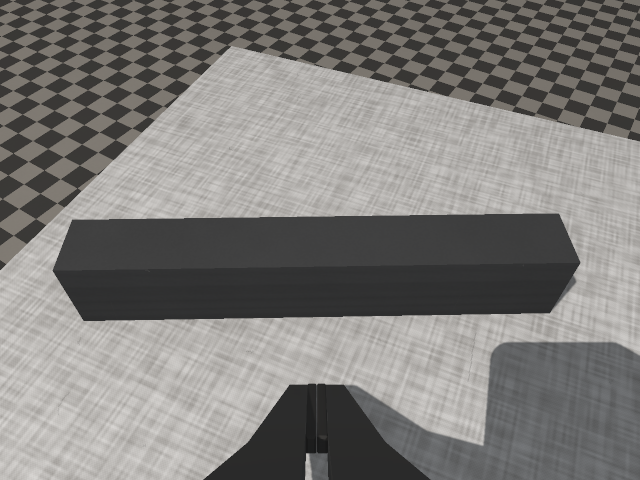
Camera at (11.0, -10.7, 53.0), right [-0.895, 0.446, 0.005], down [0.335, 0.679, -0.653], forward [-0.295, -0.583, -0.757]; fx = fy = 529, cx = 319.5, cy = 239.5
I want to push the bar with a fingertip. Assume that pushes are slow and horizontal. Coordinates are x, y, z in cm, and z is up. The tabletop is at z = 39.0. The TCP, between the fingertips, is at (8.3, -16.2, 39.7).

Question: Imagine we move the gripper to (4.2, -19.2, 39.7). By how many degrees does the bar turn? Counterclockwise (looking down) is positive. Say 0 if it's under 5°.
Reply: 14
